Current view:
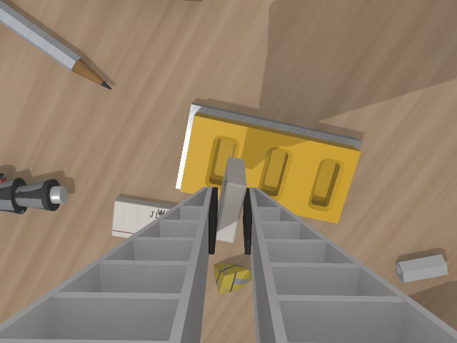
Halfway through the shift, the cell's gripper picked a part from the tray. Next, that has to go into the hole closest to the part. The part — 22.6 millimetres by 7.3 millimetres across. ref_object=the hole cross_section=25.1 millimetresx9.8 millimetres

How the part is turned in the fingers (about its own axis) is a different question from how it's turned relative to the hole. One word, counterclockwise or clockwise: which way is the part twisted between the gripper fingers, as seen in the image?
clockwise
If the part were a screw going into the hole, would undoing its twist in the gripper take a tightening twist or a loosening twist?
It would take a loosening twist of 11 degrees.
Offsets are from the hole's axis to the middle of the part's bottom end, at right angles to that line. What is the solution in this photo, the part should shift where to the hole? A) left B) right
A
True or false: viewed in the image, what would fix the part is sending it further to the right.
False
